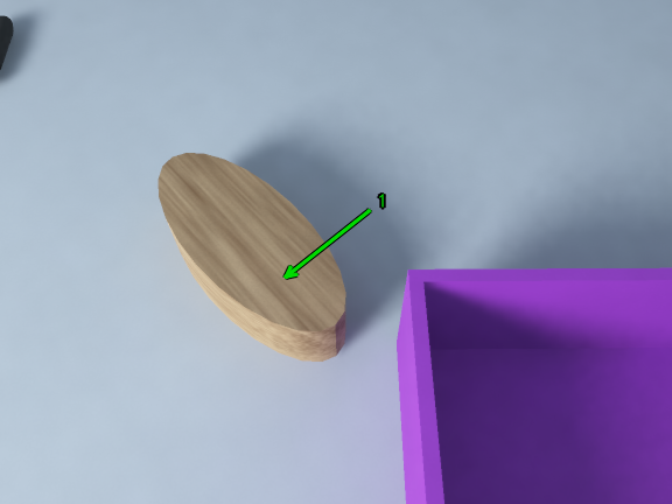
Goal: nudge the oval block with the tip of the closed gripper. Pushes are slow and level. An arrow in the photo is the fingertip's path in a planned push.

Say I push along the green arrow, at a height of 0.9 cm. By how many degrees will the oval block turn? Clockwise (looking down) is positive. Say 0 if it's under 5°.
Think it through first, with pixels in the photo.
The push goes from [369, 210] to [286, 276].
In the photo, it goes mostly left.
The center of mass is at [250, 251]. Projected to the push's height, it's at [251, 255].
The push's line passes below the center of mass.
Pushing left, below the center of mass, turns it clockwise.
Answer: 29
